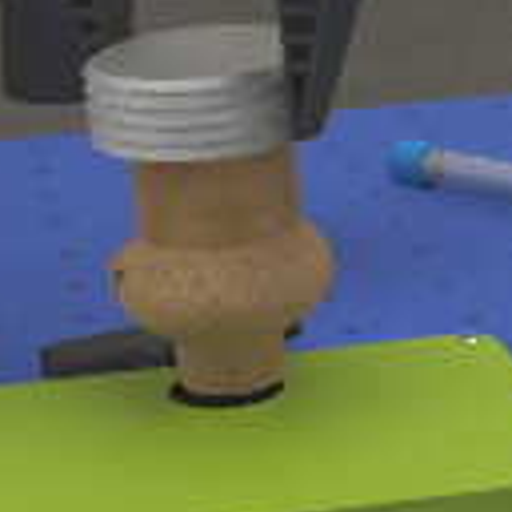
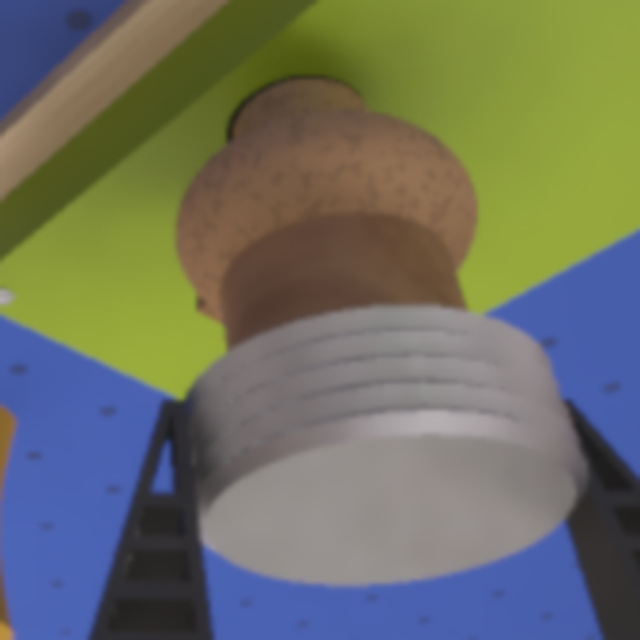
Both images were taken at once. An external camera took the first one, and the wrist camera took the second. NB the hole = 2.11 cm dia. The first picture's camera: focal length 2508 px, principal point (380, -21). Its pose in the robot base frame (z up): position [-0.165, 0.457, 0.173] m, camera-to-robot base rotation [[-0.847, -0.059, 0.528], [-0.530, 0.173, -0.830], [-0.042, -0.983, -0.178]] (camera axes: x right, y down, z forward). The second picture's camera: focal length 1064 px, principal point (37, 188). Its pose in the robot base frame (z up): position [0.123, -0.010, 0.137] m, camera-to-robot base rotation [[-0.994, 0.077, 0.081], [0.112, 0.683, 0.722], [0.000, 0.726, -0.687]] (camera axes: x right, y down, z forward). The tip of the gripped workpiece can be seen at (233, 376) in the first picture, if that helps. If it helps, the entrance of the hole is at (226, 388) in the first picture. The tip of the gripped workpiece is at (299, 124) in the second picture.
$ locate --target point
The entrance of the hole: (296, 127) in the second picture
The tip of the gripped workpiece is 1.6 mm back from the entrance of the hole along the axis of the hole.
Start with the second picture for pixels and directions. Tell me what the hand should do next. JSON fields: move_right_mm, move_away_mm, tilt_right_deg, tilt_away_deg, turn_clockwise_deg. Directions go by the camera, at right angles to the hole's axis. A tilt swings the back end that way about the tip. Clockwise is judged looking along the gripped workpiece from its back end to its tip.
{"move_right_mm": -0.6, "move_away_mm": 2.1, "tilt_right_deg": 1, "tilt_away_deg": -2, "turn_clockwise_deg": 0}
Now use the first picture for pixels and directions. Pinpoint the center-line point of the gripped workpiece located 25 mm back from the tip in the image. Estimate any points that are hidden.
(220, 245)
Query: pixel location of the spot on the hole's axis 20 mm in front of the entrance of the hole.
(220, 282)
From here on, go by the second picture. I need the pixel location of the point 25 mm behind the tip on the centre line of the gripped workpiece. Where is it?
(328, 259)
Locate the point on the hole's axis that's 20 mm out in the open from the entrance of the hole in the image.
(320, 227)
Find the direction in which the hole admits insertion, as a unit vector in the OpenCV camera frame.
[0.00, -0.73, 0.69]
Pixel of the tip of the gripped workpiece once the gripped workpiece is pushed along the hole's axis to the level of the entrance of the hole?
(297, 117)
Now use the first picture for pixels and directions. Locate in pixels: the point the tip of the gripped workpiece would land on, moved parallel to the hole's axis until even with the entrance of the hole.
(233, 384)
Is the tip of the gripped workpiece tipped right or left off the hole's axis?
Right
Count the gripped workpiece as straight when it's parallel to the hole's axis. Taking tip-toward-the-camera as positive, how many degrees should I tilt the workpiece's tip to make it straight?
1.7 degrees
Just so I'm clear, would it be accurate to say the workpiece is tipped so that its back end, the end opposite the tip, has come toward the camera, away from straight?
Yes
